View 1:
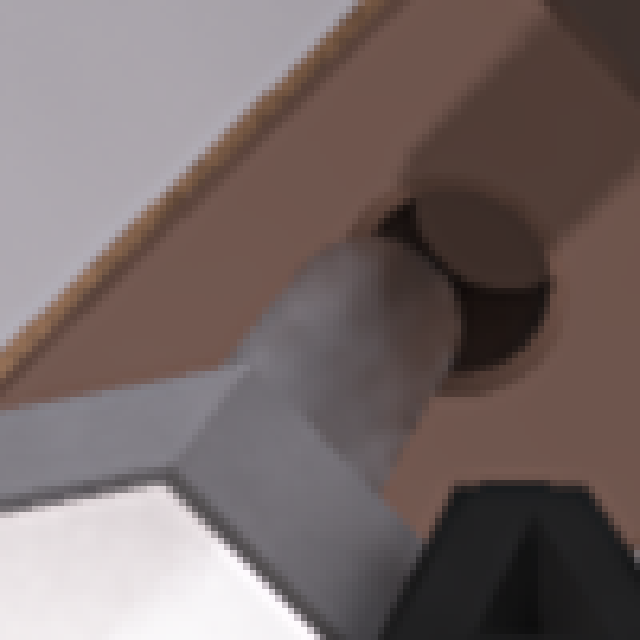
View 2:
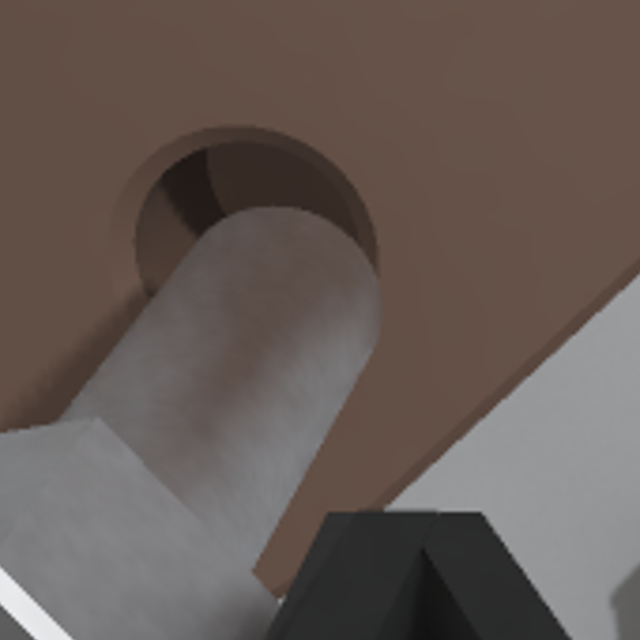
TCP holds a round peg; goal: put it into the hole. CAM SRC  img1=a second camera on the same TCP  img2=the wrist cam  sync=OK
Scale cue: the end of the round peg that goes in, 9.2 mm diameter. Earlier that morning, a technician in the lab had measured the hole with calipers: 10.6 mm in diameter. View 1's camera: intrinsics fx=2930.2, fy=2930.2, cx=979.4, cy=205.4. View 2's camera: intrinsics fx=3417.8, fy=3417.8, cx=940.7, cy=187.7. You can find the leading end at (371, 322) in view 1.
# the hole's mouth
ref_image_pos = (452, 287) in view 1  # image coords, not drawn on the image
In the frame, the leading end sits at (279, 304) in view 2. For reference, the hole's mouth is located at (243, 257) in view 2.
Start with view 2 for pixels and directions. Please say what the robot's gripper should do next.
Shift the round peg 3.0 mm left. Then guide it straight in.
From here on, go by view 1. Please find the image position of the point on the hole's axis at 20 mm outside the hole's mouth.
(379, 407)
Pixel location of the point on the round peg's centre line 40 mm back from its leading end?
(185, 604)
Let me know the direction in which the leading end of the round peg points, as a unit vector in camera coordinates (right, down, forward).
[-0.02, -0.23, 0.97]
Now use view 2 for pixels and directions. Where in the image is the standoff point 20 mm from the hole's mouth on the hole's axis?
(146, 393)
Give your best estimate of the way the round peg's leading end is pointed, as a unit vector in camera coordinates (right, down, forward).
[0.02, -0.28, 0.96]
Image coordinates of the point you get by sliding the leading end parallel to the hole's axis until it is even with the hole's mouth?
(308, 260)
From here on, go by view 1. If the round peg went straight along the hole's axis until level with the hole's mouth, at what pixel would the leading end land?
(397, 284)
